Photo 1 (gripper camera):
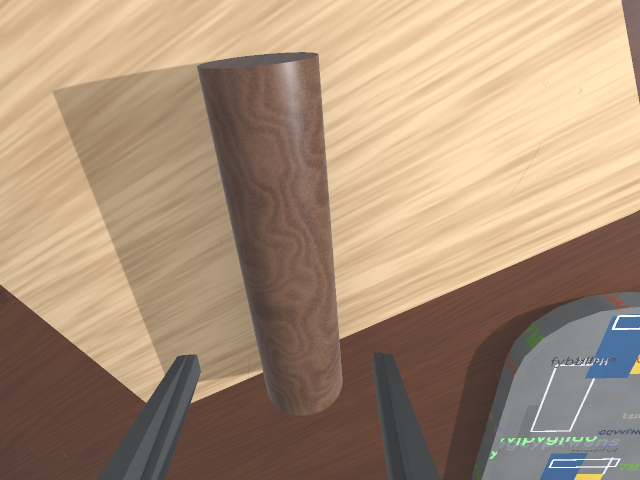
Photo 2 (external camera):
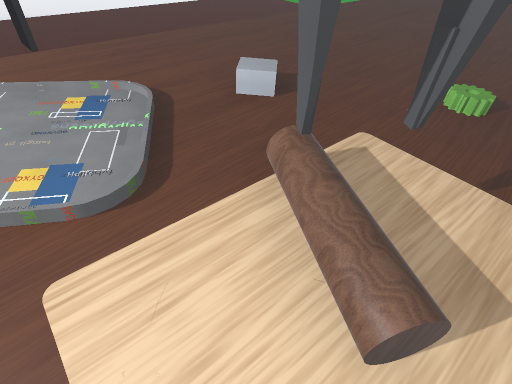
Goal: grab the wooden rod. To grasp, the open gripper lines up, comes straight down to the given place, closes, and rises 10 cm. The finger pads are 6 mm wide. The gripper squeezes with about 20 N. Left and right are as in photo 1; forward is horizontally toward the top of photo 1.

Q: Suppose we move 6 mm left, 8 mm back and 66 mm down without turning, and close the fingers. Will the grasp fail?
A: No.
